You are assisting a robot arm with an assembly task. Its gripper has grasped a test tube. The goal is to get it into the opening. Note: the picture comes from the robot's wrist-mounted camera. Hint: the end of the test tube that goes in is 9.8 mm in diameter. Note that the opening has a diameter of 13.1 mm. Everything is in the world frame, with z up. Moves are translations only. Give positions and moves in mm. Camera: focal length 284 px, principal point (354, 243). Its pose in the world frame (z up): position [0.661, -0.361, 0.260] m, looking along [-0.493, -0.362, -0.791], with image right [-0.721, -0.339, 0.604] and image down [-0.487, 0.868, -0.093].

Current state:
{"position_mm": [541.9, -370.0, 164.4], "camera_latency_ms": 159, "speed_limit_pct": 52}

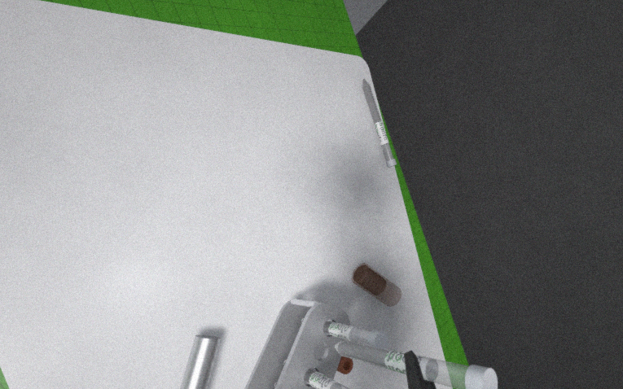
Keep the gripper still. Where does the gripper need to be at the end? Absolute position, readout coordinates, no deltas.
[541.9, -370.0, 164.4]
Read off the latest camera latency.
159 ms
